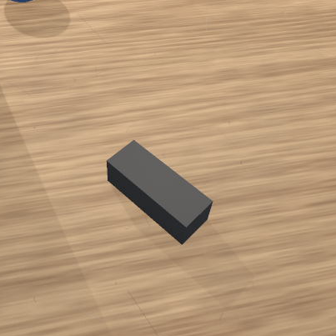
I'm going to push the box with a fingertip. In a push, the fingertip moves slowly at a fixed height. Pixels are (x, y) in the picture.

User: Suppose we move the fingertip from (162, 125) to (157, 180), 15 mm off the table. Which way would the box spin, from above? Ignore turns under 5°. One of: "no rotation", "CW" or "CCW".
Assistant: CCW
